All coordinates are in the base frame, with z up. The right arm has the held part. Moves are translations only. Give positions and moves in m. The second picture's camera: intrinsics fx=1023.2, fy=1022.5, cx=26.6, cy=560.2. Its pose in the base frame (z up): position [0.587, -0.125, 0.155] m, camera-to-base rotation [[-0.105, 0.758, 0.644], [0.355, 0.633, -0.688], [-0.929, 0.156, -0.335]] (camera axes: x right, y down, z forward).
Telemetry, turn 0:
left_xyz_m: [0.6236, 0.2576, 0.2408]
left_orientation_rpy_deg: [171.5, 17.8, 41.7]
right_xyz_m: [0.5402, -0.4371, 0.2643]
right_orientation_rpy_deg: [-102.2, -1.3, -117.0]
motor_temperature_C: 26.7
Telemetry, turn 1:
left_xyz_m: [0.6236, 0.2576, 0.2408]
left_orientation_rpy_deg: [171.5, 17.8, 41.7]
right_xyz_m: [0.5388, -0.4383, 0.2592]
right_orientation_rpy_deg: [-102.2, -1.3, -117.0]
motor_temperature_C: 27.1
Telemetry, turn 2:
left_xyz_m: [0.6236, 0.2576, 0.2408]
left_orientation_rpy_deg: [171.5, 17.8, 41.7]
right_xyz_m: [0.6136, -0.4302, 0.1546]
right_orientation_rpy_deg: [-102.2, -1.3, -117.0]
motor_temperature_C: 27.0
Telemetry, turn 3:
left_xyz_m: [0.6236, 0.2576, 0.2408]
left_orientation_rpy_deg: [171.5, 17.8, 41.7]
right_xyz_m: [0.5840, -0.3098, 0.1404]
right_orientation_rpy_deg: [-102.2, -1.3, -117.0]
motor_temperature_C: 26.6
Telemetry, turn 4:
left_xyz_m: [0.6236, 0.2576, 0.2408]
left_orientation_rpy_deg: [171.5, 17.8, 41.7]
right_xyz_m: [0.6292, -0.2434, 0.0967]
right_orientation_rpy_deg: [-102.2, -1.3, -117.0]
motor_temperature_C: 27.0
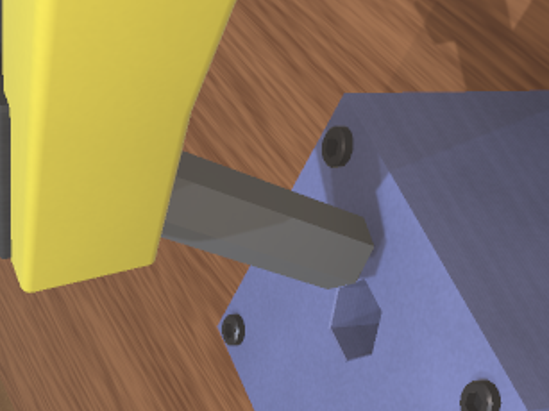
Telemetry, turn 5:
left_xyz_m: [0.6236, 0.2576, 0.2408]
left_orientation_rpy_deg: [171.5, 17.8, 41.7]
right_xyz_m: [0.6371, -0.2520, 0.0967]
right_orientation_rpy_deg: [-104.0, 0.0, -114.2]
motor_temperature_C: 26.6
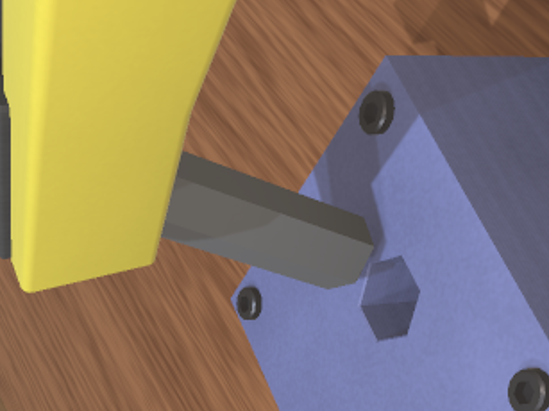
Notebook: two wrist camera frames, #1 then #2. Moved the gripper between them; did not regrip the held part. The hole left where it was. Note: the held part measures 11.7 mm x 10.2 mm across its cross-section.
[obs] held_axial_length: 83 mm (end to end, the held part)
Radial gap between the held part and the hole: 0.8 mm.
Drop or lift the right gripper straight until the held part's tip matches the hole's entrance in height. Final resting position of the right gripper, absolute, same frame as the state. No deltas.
[0.6371, -0.2520, 0.0933]

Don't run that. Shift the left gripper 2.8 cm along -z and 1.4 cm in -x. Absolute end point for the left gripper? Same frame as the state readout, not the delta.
[0.6096, 0.2576, 0.2128]

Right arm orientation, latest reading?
[-104.0, 0.0, -114.2]
